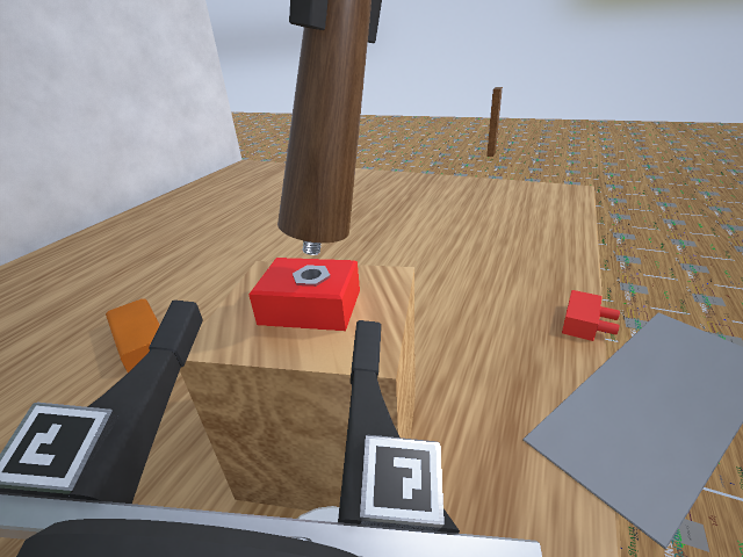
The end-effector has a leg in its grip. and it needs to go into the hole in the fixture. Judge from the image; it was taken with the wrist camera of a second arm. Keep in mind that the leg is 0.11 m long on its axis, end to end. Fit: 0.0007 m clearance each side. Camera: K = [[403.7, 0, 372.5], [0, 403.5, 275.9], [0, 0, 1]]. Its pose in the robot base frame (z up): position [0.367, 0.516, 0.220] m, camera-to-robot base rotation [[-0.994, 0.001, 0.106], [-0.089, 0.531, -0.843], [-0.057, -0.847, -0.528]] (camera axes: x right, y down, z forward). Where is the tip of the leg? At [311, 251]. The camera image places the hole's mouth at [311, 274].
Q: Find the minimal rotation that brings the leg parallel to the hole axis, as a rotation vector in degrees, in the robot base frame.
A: [-5, 13, 0]
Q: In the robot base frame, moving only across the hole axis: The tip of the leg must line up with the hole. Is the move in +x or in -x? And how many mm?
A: 1.7 mm +x
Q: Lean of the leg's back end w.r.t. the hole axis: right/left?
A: right
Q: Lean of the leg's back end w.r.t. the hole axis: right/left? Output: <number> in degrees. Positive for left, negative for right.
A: -14
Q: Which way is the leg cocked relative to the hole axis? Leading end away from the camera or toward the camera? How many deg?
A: 1° toward
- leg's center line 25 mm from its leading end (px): [317, 197]
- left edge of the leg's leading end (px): [302, 251]
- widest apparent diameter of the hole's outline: 21 px
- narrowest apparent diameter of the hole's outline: 10 px
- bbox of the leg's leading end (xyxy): [302, 247, 319, 255]
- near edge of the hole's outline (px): [311, 279]
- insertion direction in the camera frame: [0.06, 0.85, 0.53]
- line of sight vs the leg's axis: 64°
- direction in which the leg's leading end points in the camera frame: [-0.17, 0.87, 0.47]
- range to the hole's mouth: 18.6 cm
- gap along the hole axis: 11.7 mm
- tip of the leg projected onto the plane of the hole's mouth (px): [314, 274]
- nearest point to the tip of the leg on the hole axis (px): [307, 251]
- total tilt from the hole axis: 14°
